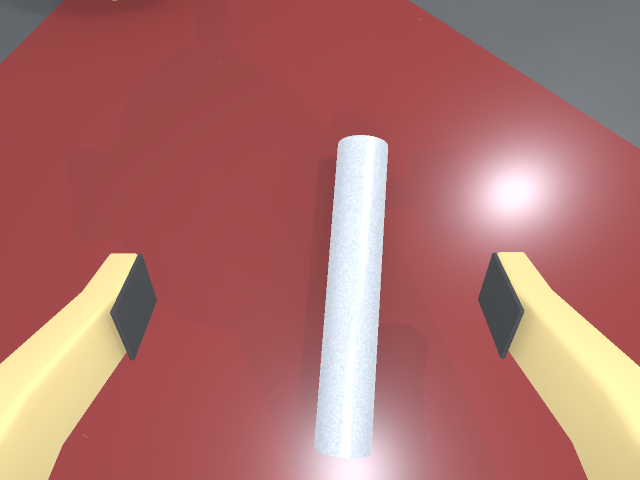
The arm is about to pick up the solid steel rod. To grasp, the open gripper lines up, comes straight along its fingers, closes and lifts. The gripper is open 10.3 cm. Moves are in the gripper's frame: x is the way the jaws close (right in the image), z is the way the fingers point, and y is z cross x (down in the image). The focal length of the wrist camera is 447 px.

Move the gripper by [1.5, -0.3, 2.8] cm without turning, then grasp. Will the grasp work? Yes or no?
No

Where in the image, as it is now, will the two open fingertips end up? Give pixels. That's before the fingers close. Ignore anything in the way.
[213, 217] and [505, 216]
